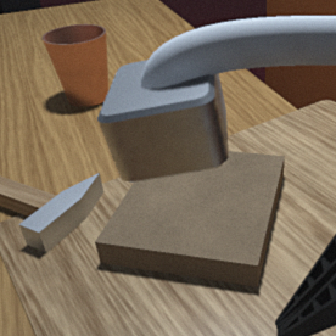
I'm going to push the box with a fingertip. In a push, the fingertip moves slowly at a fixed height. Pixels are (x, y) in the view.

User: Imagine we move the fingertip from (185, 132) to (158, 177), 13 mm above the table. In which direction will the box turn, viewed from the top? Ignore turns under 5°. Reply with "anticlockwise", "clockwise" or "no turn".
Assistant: anticlockwise
